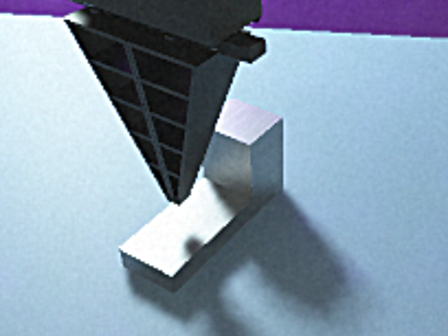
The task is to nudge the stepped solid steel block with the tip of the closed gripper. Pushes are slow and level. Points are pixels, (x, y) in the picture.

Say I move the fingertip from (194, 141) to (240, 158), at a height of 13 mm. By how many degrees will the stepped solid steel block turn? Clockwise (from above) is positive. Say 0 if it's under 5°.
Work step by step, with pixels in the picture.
In the picture, it goes mostly right.
The center of mass is at (224, 182).
The push's line passes above the center of mass.
Pushing right, above the center of mass, turns it clockwise.
Answer: 24
